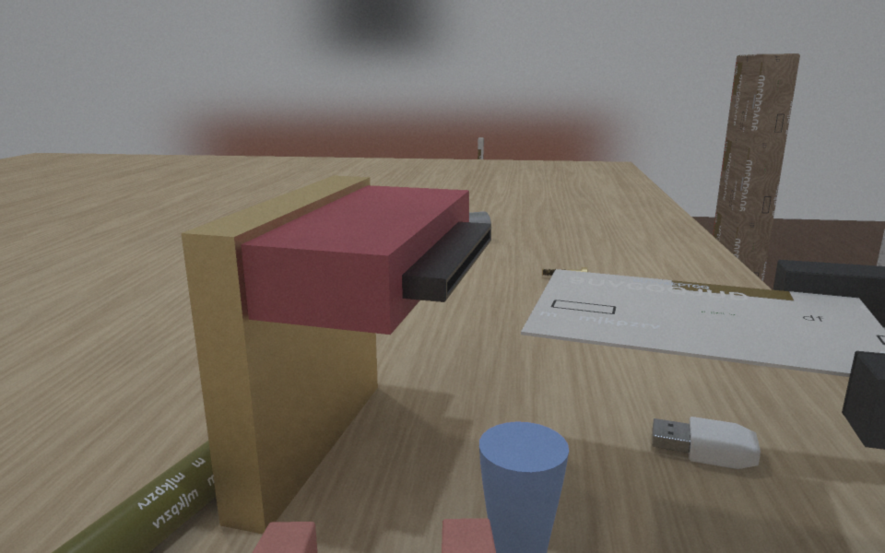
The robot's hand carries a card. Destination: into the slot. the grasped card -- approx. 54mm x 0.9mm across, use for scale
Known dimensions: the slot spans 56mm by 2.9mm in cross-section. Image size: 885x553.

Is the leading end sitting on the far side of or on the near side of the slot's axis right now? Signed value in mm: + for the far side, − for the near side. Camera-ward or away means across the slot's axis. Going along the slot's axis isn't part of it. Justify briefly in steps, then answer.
Leading end at [540, 297], slot at [472, 257]
Gap along the axis ≈ 19.8 mm
Pushed straight in, it lands at [472, 291]
Its miss has a component of 3.4 px to the far side
Scale that way ≈ 0.69 px/mm
Offset = 3.4 / 0.69 = 4.9 mm
Final answer: +4.9
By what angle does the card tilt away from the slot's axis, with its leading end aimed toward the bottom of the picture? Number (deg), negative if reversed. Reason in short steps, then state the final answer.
Leading end at [540, 297]
50 mm back along its center line: [729, 318]
If it were straight, that would be at [728, 314]
The difference has a component of 3.9 px toward the bottom of the picture
At about 3.78 px/mm, that's 3.9 / 3.78 = 1.0 mm
Its rear end leans asin(1.0 / 50) = 1° that way, so its leading end points toward the top of the picture
Final answer: -1
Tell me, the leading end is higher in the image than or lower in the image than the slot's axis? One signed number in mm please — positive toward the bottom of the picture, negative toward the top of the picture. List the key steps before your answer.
Leading end at [540, 297], slot at [472, 257]
Gap along the axis ≈ 19.8 mm
Pushed straight in, it lands at [472, 291]
Its miss has a component of 34.2 px toward the bottom of the picture
Scale that way ≈ 3.44 px/mm
Offset = 34.2 / 3.44 = 9.9 mm
Final answer: +9.9
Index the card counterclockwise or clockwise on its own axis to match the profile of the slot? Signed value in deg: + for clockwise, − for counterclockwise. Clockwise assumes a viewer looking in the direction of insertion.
0
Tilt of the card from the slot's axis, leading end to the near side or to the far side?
far side
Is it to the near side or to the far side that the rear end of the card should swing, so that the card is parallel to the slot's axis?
far side
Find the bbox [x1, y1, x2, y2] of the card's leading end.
[521, 270, 554, 332]
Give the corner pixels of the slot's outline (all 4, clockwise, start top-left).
[490, 229], [490, 238], [447, 294], [447, 283]
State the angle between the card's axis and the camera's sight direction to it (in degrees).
81 degrees
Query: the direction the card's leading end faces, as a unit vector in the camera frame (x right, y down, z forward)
[-0.95, -0.10, 0.30]
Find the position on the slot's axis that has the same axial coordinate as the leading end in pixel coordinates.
[541, 262]
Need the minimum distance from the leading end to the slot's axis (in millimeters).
11.1 mm
